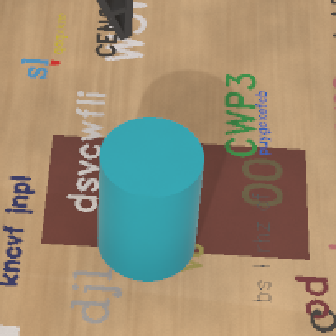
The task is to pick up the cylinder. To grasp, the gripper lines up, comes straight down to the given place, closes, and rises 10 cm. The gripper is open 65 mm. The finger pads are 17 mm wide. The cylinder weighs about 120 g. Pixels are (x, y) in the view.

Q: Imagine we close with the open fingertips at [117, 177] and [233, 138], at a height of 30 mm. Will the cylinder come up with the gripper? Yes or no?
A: No
